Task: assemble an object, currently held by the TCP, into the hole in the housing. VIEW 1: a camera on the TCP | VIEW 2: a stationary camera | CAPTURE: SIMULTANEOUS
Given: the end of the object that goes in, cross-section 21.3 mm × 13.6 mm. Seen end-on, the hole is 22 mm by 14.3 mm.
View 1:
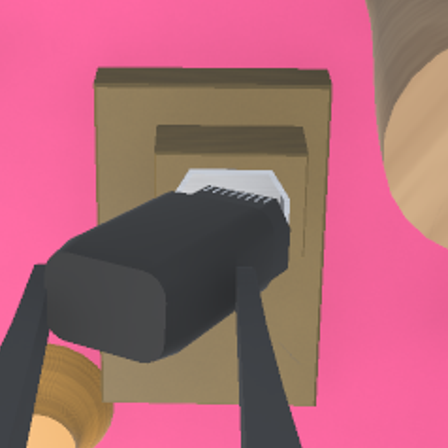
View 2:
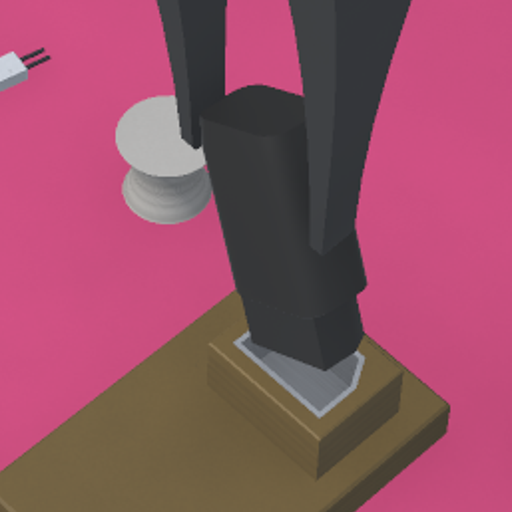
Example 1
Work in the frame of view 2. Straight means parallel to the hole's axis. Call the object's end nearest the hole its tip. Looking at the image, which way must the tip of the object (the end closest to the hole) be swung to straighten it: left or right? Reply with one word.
left

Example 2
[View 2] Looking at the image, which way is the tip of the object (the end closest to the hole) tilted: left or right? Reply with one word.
right

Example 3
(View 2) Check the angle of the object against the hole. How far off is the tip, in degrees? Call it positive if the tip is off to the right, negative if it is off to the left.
+15°

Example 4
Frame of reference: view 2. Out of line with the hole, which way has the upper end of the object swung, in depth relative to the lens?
Away from the lens

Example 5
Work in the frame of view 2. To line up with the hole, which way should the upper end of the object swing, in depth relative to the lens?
Toward the lens

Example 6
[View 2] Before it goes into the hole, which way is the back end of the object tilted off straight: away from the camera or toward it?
The back end is tilted 26° away from the camera.

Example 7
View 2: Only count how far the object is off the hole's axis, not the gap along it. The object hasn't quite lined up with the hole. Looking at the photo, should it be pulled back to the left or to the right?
It should be pulled back to the left.

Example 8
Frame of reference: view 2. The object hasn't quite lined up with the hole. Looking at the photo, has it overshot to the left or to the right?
It has overshot to the right.

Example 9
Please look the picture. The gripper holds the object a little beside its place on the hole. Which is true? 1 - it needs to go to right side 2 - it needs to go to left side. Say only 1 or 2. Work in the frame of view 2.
2

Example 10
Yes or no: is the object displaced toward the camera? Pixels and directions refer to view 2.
Yes

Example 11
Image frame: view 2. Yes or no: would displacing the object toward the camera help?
No
